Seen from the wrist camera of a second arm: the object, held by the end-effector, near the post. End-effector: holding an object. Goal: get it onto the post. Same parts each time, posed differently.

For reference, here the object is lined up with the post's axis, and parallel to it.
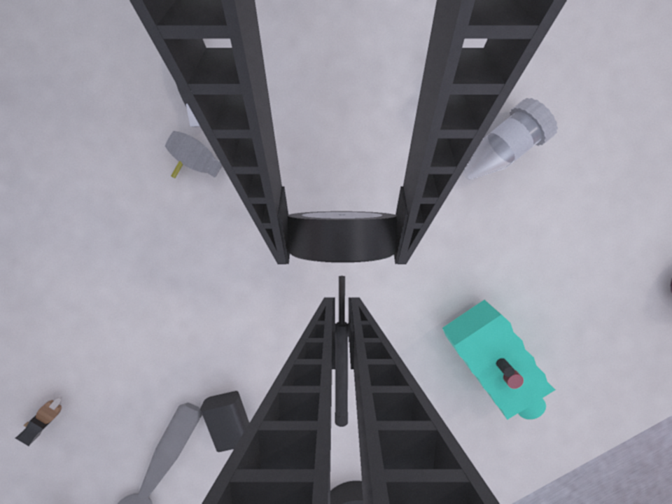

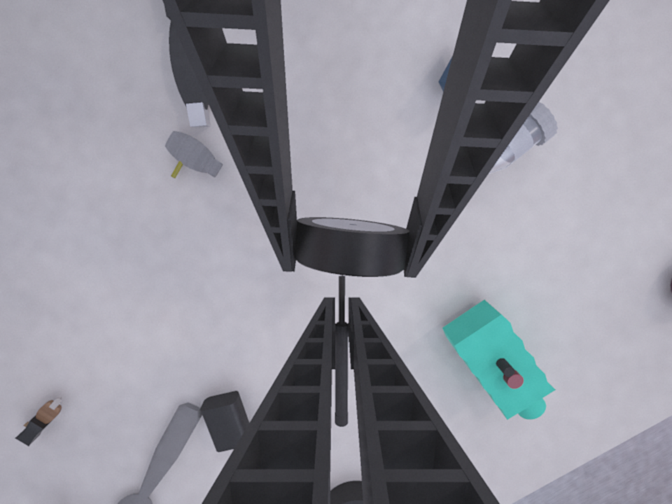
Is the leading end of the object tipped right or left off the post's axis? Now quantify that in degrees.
Left, 5°
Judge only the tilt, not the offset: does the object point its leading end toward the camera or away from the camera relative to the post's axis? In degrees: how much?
Away, 1°
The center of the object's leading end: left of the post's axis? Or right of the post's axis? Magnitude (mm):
Right, 3 mm
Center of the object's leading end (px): (349, 262)
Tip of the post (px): (341, 276)

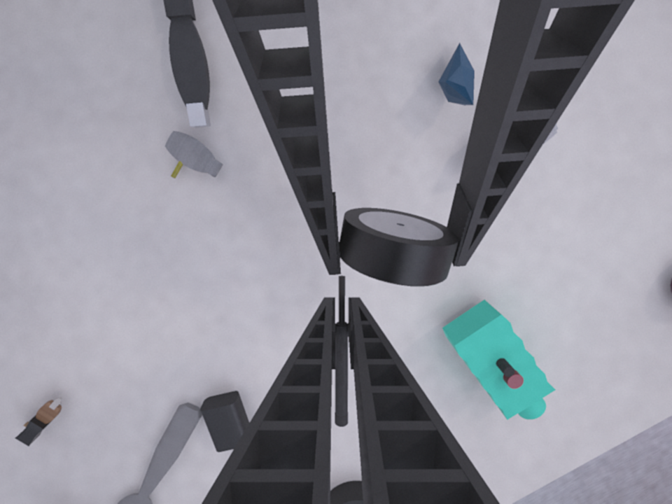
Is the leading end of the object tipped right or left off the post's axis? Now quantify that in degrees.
Left, 10°
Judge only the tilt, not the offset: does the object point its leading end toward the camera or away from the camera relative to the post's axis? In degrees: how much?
Away, 10°
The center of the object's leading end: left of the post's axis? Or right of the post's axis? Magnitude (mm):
Right, 22 mm
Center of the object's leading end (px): (391, 261)
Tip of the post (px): (341, 276)

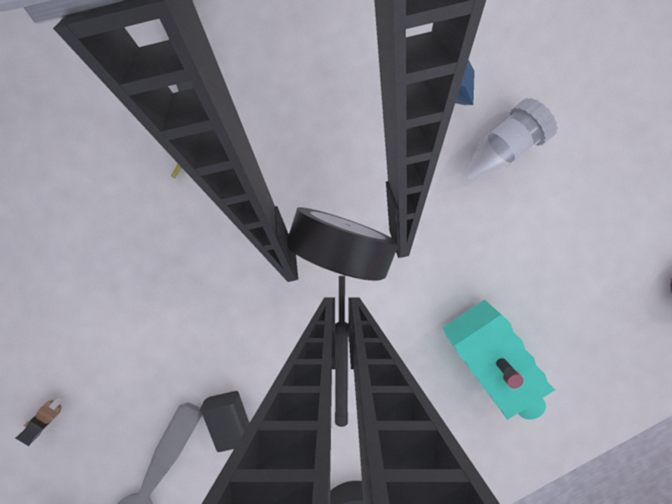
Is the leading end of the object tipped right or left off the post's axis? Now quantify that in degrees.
Left, 19°
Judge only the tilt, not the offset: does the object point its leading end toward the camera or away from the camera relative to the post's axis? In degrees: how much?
Away, 1°
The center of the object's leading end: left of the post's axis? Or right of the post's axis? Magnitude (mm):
Left, 3 mm
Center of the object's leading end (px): (336, 259)
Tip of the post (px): (341, 276)

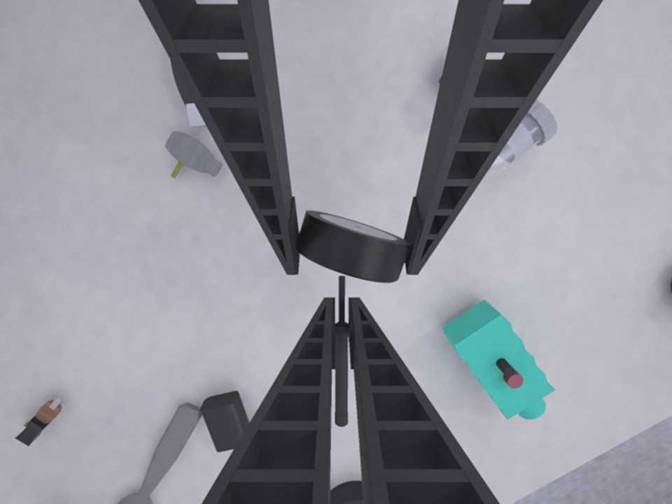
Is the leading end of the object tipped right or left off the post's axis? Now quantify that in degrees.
Left, 17°
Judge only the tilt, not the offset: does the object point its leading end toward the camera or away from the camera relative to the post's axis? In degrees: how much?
0°
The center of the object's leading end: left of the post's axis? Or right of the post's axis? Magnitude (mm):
Right, 2 mm
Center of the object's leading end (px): (346, 262)
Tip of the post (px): (341, 276)

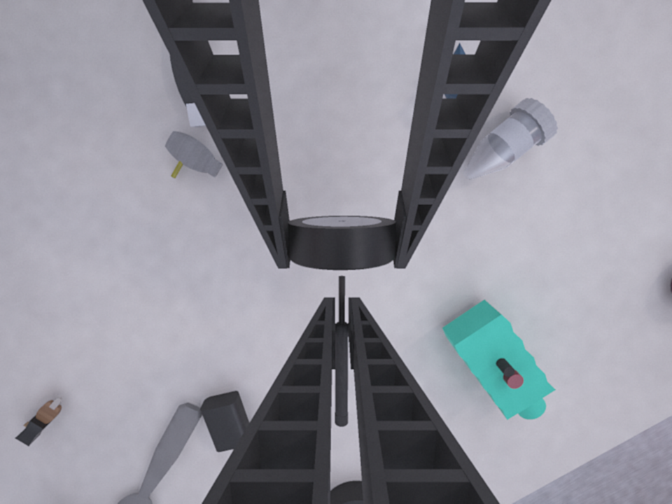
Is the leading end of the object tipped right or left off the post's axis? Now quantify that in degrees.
0°
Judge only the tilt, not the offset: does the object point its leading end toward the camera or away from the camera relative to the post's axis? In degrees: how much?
Away, 1°
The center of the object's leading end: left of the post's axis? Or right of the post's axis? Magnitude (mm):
0 mm
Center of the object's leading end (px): (341, 257)
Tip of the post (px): (341, 276)

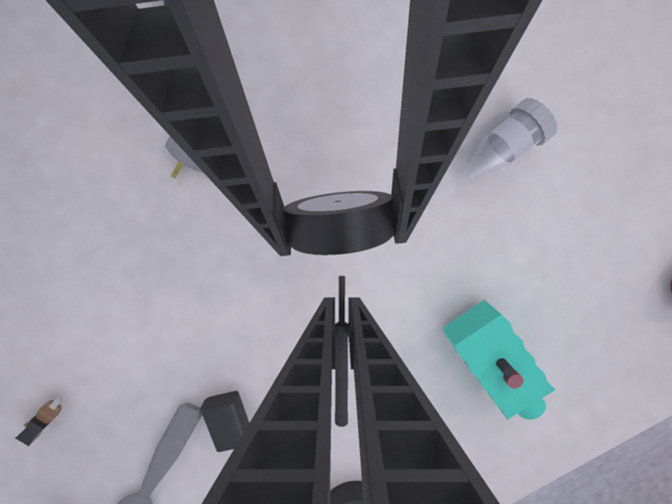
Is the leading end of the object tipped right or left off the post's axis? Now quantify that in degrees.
Right, 6°
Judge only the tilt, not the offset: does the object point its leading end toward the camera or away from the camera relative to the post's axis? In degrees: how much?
Away, 9°
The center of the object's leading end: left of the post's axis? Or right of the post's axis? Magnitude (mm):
0 mm
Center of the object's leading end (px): (341, 237)
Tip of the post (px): (341, 276)

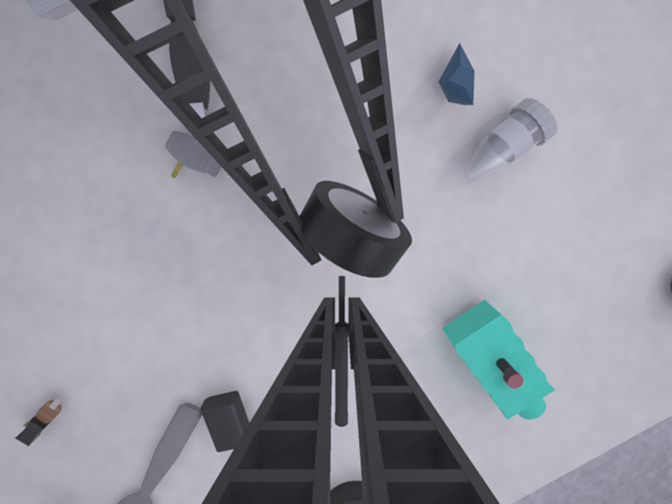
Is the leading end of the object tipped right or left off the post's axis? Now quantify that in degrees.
Left, 29°
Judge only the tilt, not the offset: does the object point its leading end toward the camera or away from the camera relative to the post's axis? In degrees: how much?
Away, 20°
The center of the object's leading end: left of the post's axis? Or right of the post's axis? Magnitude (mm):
Right, 2 mm
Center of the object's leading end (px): (345, 242)
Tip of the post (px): (341, 276)
